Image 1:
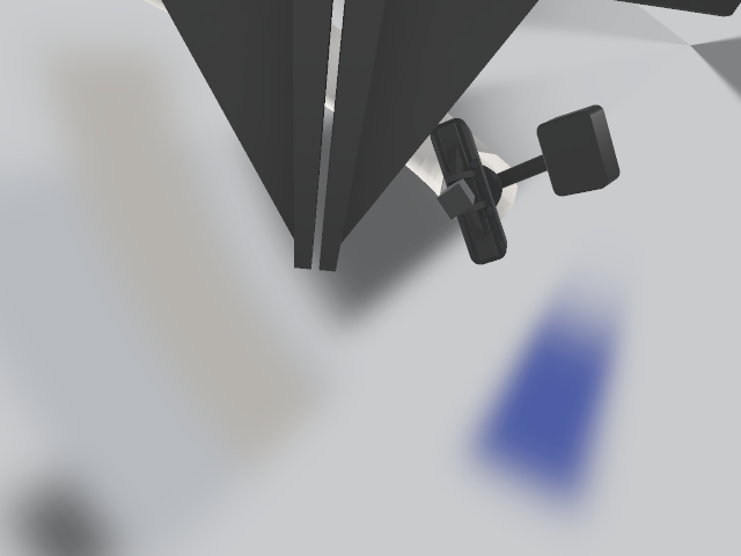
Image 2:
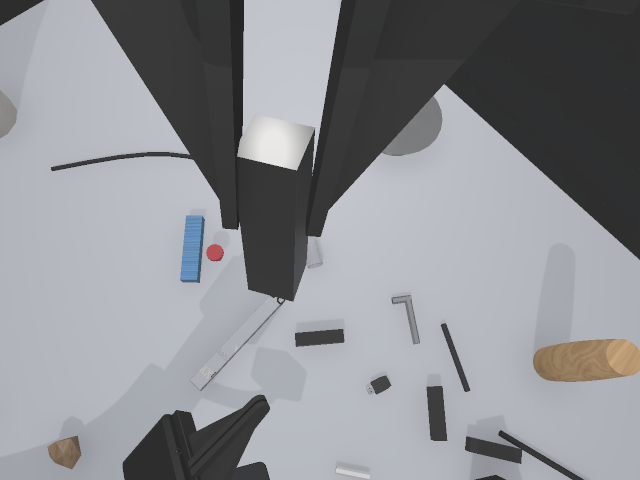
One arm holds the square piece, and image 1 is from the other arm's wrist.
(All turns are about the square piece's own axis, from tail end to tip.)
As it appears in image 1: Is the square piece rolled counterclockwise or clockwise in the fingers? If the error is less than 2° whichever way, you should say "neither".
Counterclockwise
